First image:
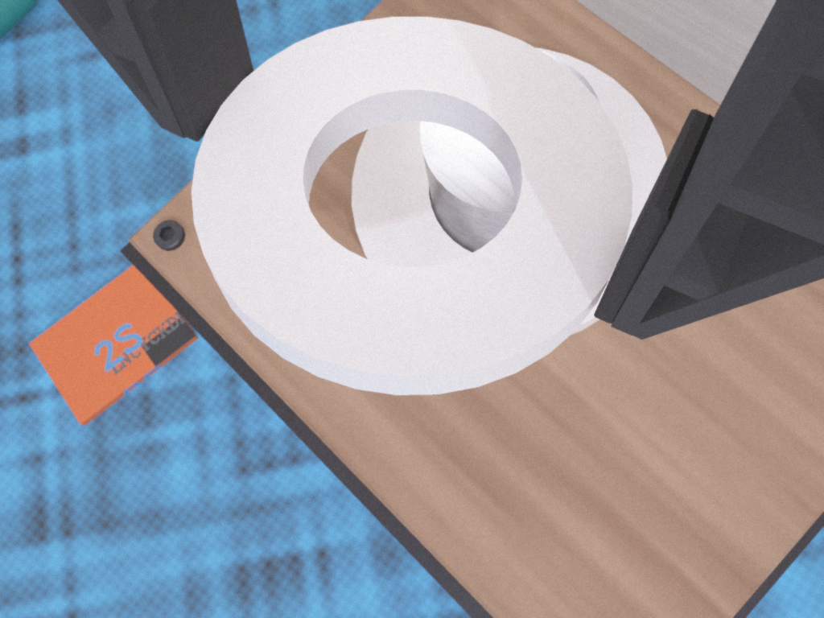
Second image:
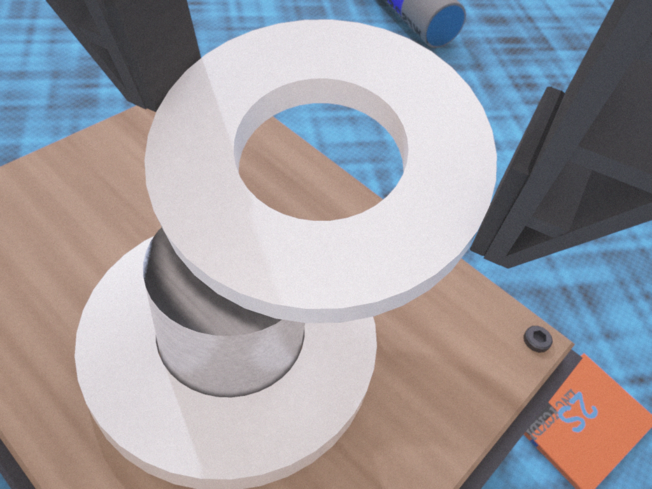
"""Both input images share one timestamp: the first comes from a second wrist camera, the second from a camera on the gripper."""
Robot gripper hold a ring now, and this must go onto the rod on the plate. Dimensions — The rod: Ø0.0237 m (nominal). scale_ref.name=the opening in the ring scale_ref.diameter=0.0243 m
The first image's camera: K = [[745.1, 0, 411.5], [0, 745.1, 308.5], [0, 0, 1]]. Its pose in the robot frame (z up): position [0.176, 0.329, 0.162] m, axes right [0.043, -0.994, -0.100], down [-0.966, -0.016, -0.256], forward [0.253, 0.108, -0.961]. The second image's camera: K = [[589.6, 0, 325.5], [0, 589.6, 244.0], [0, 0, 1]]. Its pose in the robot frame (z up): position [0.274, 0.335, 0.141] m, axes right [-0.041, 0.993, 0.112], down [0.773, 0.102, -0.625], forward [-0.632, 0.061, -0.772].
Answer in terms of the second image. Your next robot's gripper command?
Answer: Swing the ring's upper end 5.9° right and 12.1° farther from the camera, pivoting on its leading end. Move the ring 12.1 mm left and 13.0 mm closer to the camera. Then push it straight on.
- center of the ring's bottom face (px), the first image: (412, 201)
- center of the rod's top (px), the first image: (510, 127)
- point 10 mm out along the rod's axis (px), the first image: (513, 85)
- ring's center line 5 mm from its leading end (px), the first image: (412, 175)
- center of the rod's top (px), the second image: (229, 262)
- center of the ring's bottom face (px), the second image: (321, 167)
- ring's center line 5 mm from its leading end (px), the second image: (321, 146)
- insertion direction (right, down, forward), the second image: [-0.11, 0.63, 0.77]
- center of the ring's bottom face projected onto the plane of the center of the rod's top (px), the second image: (316, 201)
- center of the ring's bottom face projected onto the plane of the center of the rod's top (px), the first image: (418, 224)
